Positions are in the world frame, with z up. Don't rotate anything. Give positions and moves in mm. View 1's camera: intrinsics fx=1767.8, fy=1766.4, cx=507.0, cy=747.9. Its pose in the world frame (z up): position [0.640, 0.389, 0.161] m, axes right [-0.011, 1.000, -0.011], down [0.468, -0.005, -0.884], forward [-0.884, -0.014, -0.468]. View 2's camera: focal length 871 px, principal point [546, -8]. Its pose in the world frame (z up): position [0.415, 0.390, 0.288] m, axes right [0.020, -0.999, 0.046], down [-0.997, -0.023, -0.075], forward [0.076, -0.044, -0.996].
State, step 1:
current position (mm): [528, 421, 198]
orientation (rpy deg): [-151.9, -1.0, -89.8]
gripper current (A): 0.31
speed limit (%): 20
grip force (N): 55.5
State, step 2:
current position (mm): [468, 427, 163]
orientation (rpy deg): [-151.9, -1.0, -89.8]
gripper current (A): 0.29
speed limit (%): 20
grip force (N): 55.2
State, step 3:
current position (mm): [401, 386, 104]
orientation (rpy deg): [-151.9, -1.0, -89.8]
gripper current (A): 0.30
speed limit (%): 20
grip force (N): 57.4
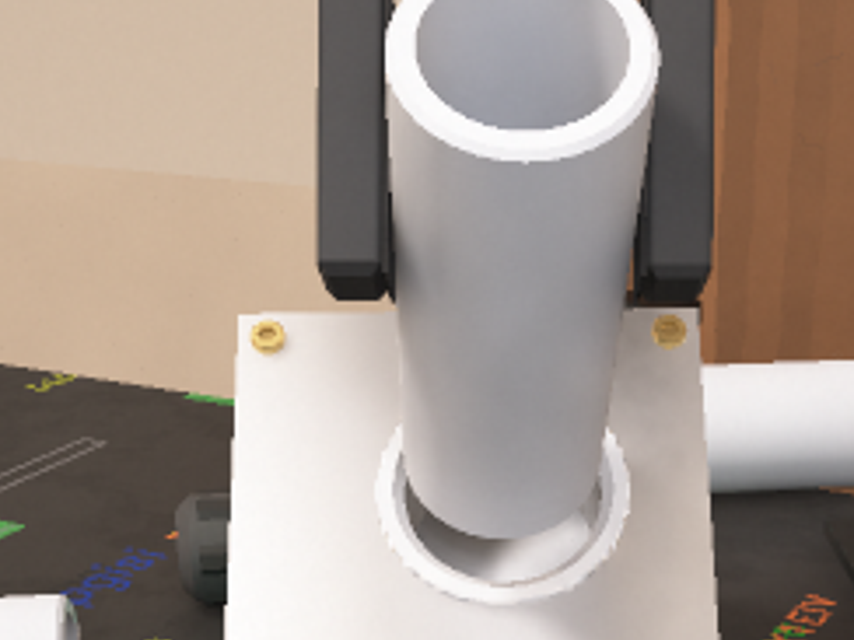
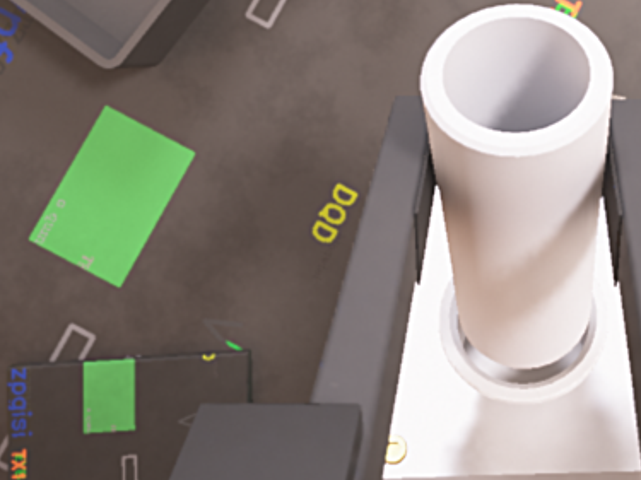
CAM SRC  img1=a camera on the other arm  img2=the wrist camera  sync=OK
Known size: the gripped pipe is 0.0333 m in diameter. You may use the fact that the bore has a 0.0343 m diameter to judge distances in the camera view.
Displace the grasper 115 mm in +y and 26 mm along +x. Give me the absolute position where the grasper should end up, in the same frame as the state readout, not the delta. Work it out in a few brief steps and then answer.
Now at [401, 386, 104]
Move by [26, 115, 0]
x: 401 + 26 = 427
y: 386 + 115 = 501
z: 104 + 0 = 104
Answer: [427, 501, 104]
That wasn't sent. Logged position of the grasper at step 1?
[528, 421, 198]
